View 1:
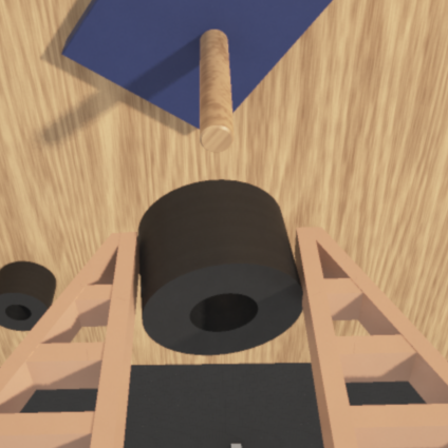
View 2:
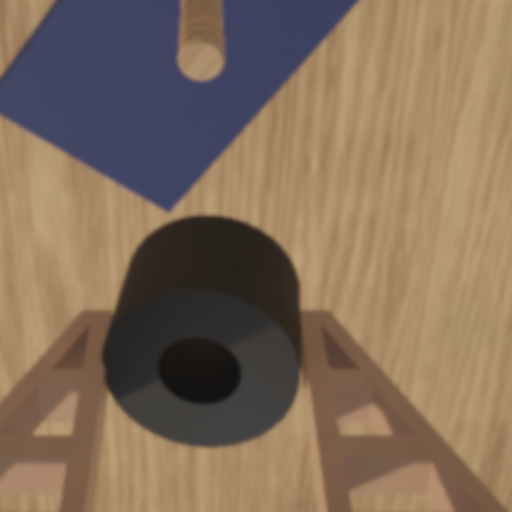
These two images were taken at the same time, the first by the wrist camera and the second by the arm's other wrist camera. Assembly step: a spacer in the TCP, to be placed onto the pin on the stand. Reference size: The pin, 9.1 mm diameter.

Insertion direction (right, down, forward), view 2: [0.00, -0.45, 0.89]
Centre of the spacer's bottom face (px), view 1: (210, 228)
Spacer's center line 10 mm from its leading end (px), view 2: (205, 332)
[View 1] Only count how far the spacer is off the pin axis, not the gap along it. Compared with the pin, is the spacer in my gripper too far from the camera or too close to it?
It's too close to the camera.
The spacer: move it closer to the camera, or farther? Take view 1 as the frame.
Farther
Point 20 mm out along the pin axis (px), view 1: (218, 192)
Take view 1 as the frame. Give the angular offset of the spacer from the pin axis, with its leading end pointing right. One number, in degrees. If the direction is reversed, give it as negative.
-6
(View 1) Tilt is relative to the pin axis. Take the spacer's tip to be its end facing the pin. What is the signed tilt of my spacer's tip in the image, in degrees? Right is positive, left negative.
-6°
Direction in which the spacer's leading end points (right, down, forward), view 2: [0.11, -0.37, 0.92]
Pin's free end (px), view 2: (201, 61)
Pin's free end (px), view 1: (216, 140)
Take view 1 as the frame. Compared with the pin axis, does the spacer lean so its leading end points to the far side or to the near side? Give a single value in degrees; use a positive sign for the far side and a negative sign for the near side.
-5
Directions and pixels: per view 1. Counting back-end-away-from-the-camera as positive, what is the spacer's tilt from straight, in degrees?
5 degrees
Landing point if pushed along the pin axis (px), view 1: (208, 91)
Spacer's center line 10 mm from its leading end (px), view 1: (217, 273)
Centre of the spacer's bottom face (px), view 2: (212, 288)
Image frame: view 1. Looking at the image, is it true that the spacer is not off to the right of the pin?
Yes
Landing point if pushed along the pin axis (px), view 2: (210, 128)
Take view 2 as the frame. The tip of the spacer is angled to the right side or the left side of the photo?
It is angled to the right side.
